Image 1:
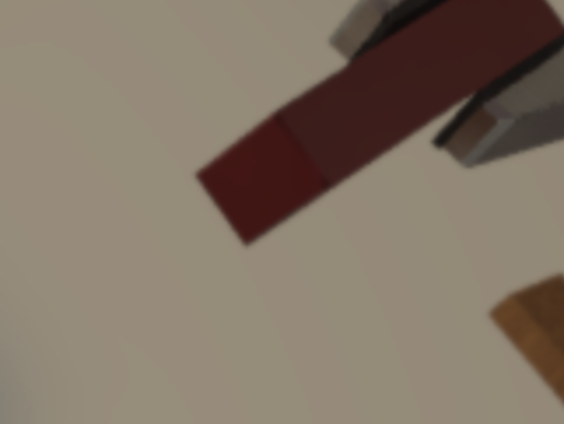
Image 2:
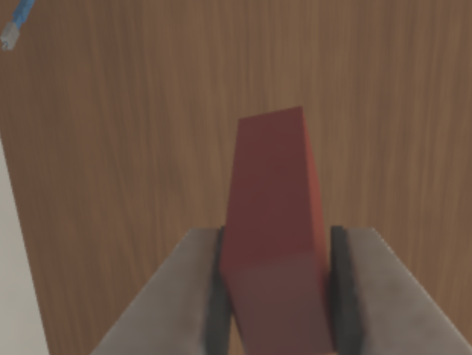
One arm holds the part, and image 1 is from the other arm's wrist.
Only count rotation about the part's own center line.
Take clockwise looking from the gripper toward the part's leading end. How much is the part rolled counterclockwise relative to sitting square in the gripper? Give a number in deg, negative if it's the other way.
12

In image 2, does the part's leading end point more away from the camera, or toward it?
away
